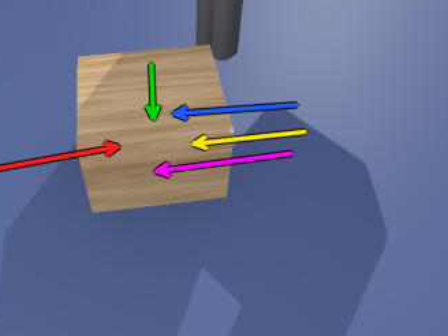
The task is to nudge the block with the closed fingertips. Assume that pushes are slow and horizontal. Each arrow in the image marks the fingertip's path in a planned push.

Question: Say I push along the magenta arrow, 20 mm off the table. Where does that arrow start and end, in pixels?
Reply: From [290, 153] to [156, 171]

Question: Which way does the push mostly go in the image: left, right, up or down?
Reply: left

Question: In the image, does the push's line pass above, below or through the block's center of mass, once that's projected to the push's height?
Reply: Below it

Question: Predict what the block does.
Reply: It slides, and turns clockwise by about 40° (seen from above).
